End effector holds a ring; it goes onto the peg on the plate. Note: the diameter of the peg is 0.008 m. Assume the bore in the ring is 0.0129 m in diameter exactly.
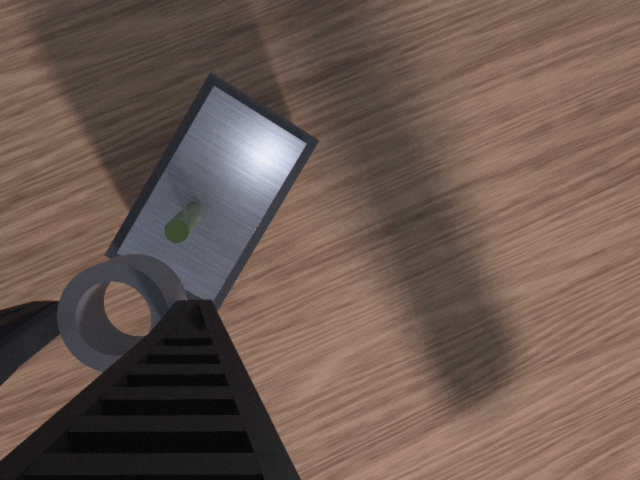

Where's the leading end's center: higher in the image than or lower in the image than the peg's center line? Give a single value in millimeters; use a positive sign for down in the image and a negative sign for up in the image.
2.9
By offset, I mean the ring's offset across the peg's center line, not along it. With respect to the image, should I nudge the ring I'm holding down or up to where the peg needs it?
up
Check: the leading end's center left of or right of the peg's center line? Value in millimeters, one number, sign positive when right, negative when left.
1.7
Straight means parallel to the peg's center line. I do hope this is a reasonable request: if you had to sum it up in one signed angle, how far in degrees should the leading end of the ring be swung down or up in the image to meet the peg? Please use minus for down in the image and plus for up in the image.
+3°
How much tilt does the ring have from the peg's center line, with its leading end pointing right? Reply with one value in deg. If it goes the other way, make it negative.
9
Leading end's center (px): [137, 303]
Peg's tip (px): [176, 231]
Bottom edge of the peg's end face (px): [177, 242]
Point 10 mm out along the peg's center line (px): [172, 235]
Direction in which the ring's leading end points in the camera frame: [0.01, -0.10, 0.99]
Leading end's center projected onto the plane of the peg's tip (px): [182, 239]
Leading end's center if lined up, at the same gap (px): [127, 288]
